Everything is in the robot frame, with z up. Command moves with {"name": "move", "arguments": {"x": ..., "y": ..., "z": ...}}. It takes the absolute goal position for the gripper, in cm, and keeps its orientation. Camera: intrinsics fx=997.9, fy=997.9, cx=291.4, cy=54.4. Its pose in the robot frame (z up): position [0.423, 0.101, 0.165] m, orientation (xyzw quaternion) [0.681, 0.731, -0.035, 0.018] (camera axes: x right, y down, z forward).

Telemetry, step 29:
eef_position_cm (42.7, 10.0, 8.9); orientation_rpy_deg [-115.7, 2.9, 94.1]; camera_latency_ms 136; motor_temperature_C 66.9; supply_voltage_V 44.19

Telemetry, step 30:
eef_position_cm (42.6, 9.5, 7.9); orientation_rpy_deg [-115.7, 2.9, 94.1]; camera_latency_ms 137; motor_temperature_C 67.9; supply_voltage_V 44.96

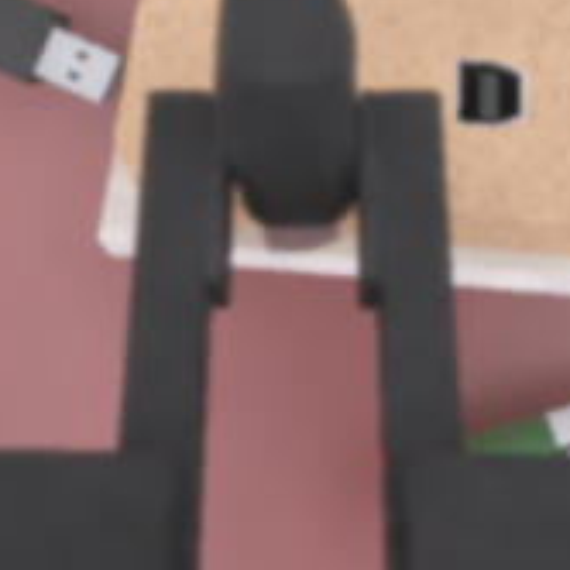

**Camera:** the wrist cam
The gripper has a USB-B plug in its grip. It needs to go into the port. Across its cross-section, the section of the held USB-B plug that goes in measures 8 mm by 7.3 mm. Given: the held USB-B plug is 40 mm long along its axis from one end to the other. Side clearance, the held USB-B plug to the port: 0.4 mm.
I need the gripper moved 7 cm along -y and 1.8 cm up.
{"name": "move", "arguments": {"x": 42.6, "y": 2.5, "z": 9.7}}
